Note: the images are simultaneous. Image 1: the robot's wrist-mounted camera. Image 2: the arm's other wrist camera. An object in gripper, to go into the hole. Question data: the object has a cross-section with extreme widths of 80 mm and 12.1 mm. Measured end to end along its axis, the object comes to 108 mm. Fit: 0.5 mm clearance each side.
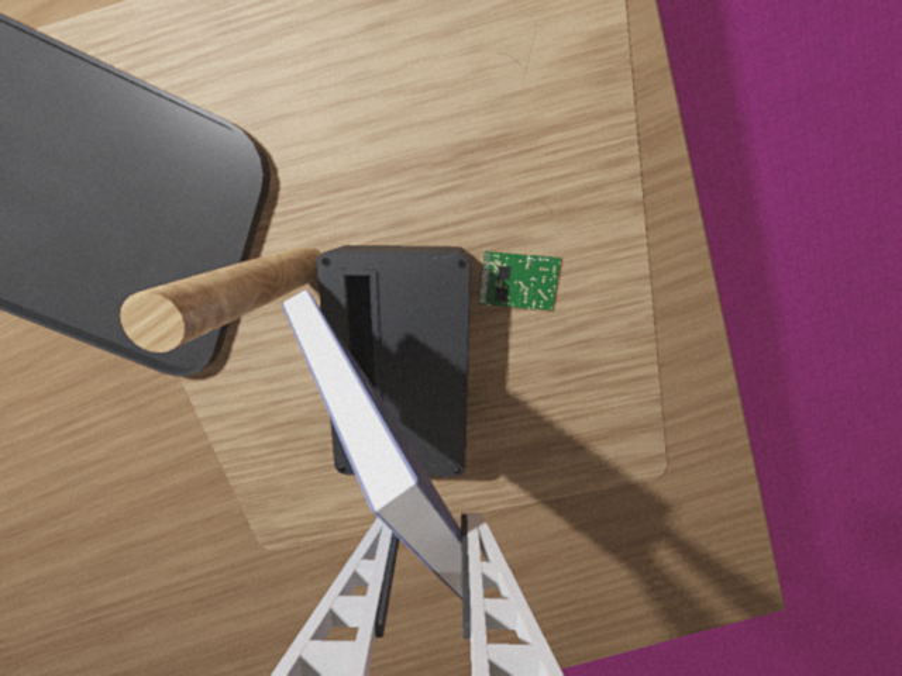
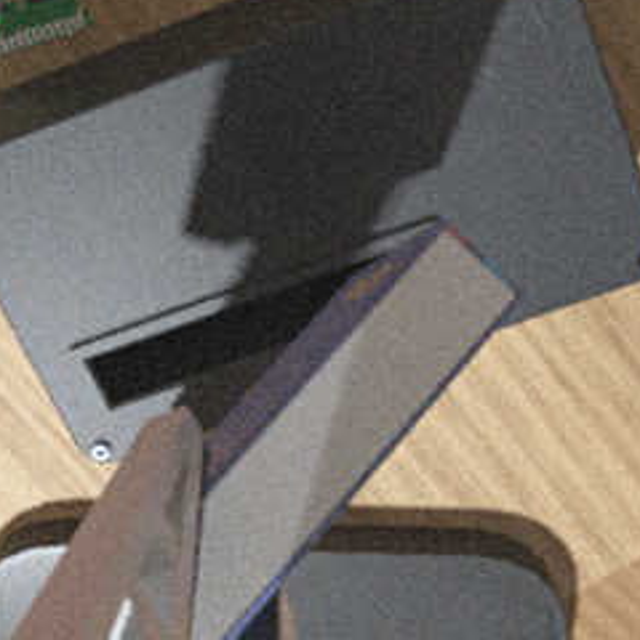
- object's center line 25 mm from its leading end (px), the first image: (355, 389)
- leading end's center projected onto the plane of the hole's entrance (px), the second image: (242, 341)

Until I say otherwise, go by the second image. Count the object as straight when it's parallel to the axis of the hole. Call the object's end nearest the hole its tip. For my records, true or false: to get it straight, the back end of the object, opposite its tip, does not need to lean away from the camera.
False
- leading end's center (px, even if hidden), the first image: (339, 359)

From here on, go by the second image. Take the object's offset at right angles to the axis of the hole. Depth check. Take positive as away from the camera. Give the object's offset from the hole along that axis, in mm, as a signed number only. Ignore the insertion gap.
+4.4

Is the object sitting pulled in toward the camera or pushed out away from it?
Pushed out away from the camera, 4.4 mm.
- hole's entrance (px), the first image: (361, 346)
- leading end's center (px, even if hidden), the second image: (236, 452)
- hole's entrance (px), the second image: (264, 325)
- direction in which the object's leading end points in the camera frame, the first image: [-0.49, -0.49, 0.72]
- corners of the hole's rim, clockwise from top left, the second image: (87, 361), (426, 239), (446, 289), (111, 407)
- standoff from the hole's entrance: 37.3 mm

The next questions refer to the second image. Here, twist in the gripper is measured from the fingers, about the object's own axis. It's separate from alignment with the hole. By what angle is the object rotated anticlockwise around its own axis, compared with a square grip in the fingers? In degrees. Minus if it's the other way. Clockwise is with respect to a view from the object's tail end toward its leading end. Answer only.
20

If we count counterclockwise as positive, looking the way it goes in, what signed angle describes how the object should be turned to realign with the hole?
-24°

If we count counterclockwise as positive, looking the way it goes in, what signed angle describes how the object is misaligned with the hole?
24°
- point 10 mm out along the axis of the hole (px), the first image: (357, 352)
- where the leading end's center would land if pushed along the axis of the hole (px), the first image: (357, 336)
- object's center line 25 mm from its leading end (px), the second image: (235, 465)
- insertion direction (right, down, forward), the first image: [0.01, -0.30, 0.95]
